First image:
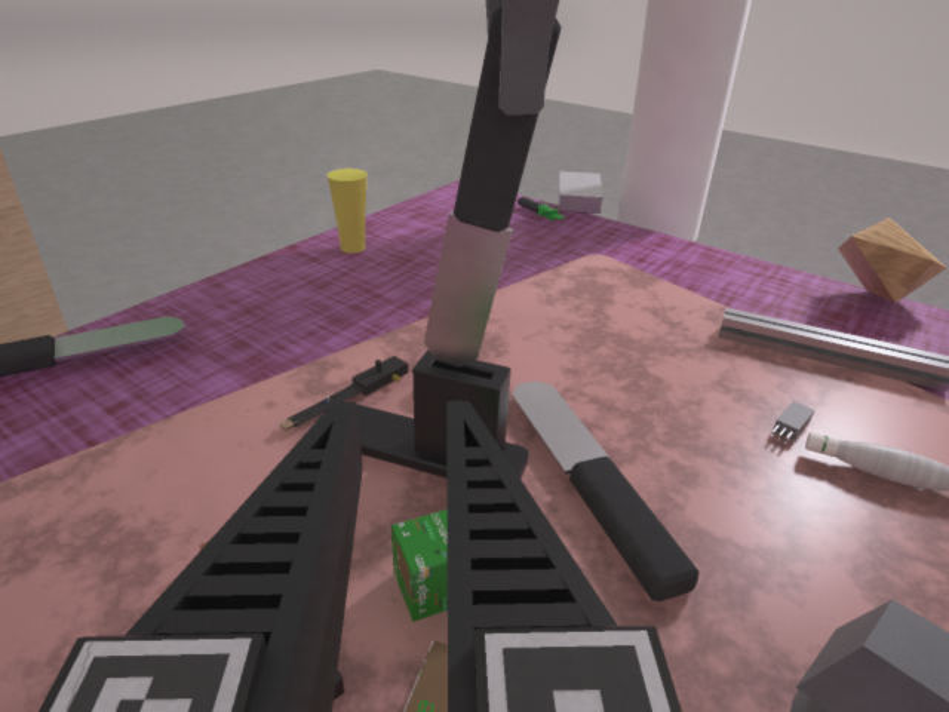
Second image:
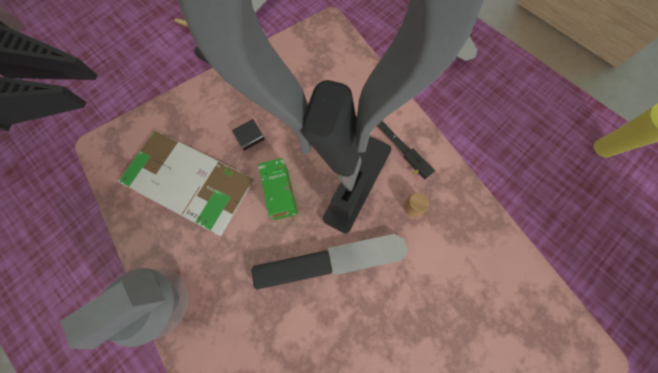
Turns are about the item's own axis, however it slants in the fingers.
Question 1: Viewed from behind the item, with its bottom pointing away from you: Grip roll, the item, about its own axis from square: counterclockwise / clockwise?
Clockwise

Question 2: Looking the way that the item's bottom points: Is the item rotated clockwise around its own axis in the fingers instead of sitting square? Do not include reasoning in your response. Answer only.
Yes

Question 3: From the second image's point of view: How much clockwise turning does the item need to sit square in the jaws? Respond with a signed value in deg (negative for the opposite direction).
-20
